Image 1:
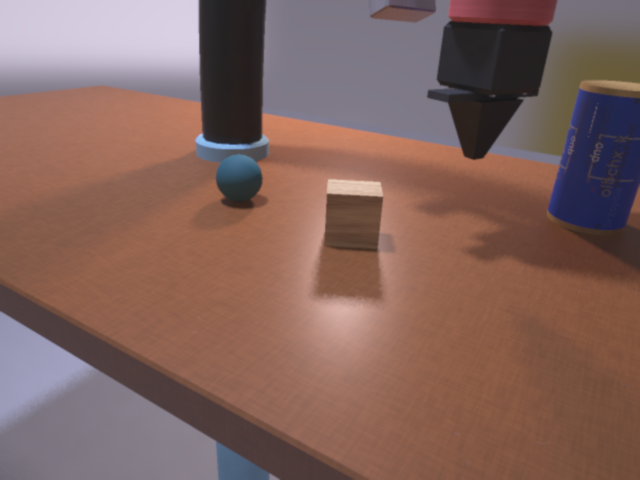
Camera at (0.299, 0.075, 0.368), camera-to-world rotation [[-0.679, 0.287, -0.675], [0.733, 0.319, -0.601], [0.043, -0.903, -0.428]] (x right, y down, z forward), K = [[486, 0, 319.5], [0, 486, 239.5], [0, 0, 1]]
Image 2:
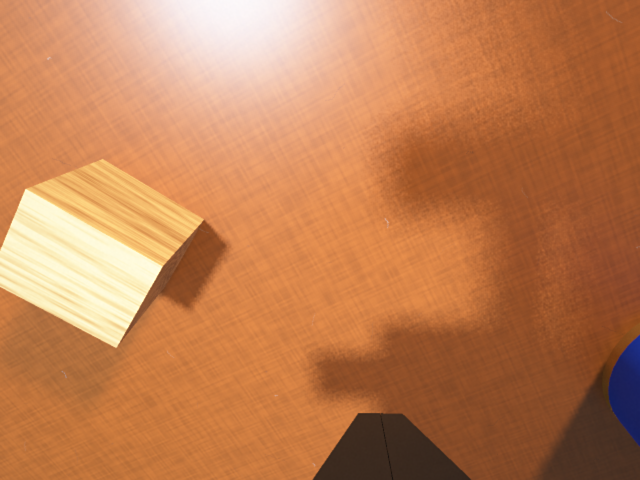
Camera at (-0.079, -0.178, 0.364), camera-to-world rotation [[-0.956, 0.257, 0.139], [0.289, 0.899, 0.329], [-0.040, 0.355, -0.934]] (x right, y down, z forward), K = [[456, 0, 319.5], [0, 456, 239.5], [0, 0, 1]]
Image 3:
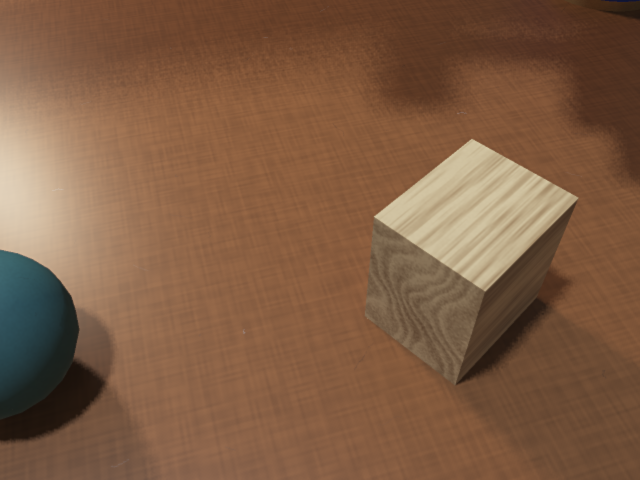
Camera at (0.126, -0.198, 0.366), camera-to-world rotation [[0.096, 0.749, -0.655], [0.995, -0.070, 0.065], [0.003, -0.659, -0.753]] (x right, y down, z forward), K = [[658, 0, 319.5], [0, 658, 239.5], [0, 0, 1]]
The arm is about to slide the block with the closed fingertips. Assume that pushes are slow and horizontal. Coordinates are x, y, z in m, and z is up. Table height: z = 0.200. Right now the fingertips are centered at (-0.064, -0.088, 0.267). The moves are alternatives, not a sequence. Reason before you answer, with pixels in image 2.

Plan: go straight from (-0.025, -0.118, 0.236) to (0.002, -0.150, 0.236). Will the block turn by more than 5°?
Center of mass: (108, 246)
Path: (229, 310) to (112, 244)
Looking along the push, its line passes 0.010 m right of the center of mass.
Pushing on the right turns it counterclockwise.
Answer: Yes

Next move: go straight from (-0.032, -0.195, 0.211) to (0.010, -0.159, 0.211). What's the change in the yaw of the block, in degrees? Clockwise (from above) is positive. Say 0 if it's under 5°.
Center of mass: (108, 246)
Path: (182, 57) to (112, 199)
Looking along the push, its line passes 0.009 m right of the center of mass.
Pushing on the right turns it counterclockwise.
Answer: -34
